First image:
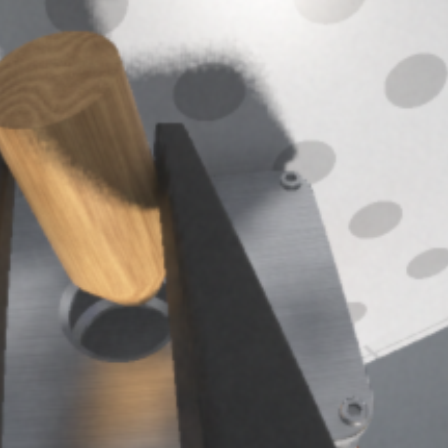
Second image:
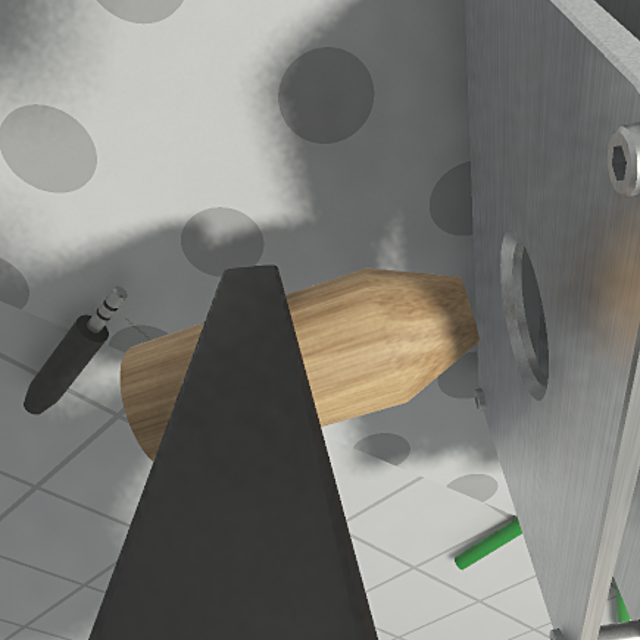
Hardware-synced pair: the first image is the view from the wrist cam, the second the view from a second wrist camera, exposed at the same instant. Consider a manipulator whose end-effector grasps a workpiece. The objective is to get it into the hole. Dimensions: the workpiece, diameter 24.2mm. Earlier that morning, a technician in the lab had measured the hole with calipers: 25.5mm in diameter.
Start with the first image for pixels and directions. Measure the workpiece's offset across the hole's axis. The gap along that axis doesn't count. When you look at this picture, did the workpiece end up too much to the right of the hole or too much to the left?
right

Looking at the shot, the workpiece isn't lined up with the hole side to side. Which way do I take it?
Left

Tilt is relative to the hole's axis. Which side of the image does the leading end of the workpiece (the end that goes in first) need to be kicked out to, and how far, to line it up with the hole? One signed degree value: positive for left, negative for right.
9°

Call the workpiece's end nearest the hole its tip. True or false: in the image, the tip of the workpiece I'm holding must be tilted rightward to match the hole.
False

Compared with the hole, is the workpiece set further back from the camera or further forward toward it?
Further forward

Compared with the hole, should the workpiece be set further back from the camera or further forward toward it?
Further back

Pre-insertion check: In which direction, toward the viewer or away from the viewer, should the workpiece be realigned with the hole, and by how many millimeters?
Away from the viewer, 0.7 mm
